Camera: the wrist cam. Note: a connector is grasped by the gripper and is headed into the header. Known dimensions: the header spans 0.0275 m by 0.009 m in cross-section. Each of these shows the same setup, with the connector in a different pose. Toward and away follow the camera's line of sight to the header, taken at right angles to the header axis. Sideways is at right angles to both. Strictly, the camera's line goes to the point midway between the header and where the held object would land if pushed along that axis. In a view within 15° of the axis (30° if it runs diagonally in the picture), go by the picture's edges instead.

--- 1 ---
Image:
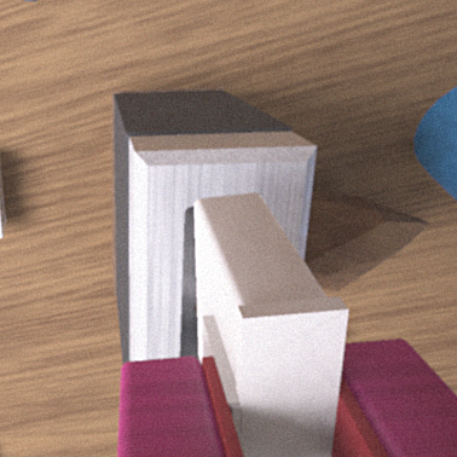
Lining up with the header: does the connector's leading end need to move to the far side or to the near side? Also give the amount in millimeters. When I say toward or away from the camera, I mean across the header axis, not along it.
4.8 mm to the far side
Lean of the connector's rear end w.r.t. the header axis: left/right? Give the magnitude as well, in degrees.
3.0° left
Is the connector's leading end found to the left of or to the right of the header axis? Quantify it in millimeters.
2.6 mm right
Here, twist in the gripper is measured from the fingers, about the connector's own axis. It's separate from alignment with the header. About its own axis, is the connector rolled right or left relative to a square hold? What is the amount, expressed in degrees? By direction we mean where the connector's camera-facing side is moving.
0.0°
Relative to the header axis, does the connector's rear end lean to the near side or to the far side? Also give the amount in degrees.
6.9° to the far side
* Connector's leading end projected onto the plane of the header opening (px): [214, 256]

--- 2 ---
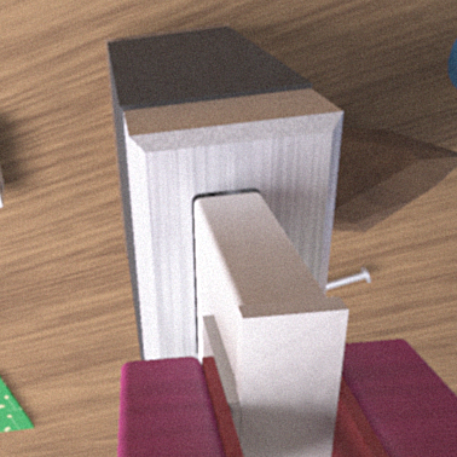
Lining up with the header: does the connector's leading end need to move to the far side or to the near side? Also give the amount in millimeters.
0.0 mm
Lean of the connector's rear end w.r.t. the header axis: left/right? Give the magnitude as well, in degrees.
0.0°
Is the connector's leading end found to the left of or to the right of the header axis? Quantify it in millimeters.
0.0 mm
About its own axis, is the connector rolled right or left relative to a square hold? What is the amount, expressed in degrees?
0.0°
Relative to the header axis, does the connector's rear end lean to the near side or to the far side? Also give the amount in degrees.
0.0°
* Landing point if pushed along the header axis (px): [226, 278]

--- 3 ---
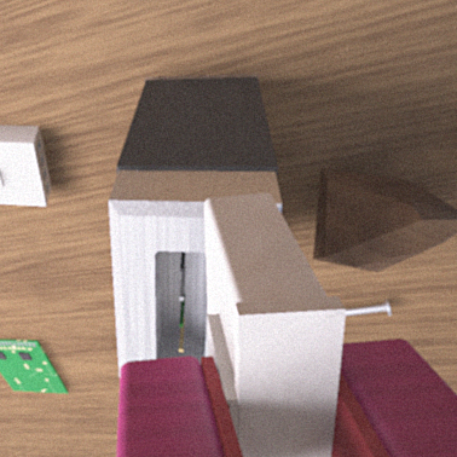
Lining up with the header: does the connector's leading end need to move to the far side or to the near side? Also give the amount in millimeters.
16.3 mm to the far side
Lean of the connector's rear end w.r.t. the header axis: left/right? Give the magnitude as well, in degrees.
7.5° right
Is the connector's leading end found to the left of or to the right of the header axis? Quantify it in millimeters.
8.5 mm right
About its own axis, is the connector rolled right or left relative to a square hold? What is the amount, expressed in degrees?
0.4° left
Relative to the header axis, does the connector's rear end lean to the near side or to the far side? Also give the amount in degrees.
2.9° to the near side
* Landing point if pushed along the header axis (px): [235, 239]

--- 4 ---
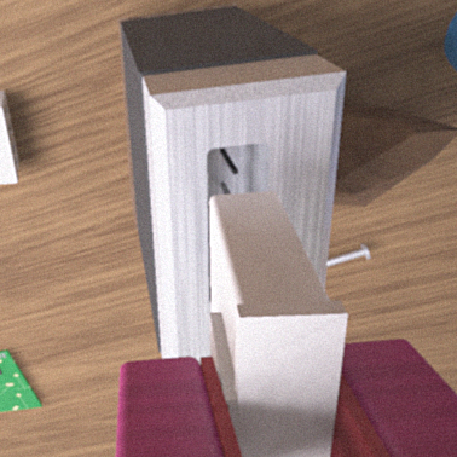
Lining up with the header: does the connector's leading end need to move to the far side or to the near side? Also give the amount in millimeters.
1.3 mm to the near side
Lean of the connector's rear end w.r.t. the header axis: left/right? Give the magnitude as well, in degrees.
4.5° left
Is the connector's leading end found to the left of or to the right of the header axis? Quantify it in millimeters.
2.4 mm left
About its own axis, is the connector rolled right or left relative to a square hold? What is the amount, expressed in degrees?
0.0°
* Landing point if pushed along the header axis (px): [225, 243]

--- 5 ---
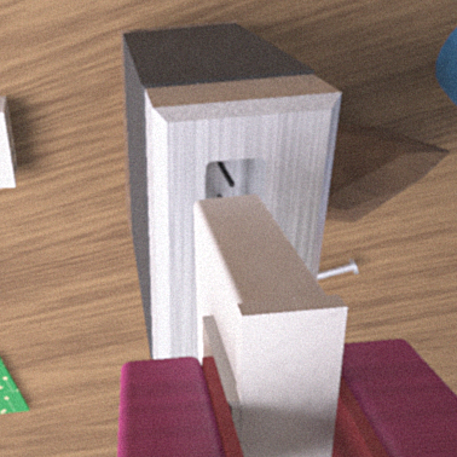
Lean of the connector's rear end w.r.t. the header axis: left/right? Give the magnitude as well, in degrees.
0.2° right
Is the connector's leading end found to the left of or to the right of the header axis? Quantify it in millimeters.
3.2 mm left
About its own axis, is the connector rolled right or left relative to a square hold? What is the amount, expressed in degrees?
0.1° left
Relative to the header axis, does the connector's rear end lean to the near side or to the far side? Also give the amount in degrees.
0.5° to the near side
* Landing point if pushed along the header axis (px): [210, 242]

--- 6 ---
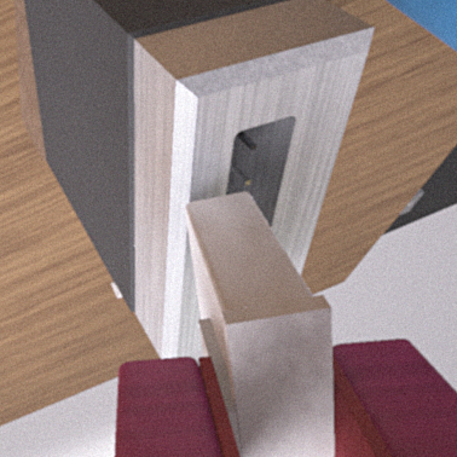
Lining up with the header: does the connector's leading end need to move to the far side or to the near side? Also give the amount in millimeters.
2.3 mm to the near side
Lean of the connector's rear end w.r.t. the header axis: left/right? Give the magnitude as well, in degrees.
7.3° left
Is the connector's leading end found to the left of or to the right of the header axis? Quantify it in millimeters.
9.3 mm left
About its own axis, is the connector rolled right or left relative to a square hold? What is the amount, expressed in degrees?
5.5° left
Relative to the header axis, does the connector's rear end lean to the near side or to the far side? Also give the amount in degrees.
24.5° to the near side
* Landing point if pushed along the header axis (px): [205, 253]
